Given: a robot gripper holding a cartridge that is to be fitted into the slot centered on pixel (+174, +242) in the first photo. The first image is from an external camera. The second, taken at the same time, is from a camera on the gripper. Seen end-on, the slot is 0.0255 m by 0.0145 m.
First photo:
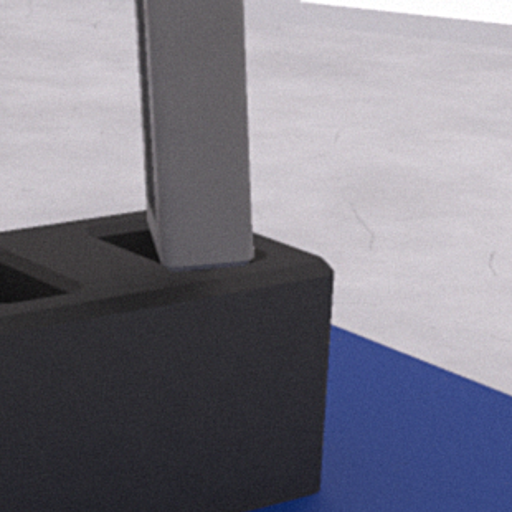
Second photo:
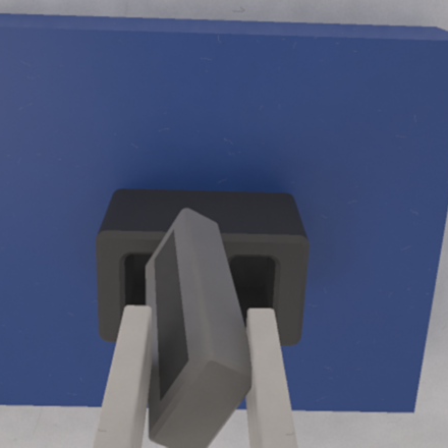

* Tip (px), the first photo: (199, 244)
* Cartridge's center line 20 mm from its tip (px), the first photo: (192, 101)
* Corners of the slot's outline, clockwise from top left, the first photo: (86, 229), (163, 217), (266, 256), (187, 269)
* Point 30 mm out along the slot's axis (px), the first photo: (181, 39)
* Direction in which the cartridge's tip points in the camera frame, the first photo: [0.06, 0.91, 0.42]
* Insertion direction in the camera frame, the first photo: [-0.03, 0.93, 0.37]
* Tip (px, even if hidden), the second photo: (181, 245)
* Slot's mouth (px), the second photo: (147, 292)
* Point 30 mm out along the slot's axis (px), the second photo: (136, 352)
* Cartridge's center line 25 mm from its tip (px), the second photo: (187, 290)
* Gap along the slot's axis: 5.9 mm
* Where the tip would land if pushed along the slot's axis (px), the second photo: (182, 236)
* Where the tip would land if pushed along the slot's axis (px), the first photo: (197, 285)
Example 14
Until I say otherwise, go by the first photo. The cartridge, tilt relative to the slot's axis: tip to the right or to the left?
Right
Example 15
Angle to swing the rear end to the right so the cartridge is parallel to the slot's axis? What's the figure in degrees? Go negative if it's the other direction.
4.9
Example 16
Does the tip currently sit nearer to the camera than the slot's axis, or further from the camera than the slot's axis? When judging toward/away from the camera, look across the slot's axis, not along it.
Nearer
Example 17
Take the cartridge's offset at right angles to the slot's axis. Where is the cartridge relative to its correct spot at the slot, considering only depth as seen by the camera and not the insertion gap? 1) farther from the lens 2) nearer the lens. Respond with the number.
2
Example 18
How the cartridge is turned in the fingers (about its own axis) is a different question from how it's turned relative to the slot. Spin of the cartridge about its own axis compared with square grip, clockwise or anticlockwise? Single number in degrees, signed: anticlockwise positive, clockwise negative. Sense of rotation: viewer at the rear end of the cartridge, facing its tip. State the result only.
-30.2
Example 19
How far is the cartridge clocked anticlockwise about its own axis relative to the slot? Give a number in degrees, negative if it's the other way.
-30.2
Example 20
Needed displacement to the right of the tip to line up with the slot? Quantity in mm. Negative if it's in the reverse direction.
-3.5
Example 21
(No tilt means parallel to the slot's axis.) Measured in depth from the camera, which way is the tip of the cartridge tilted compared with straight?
Away from the camera
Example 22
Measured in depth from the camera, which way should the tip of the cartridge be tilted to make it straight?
Toward the camera
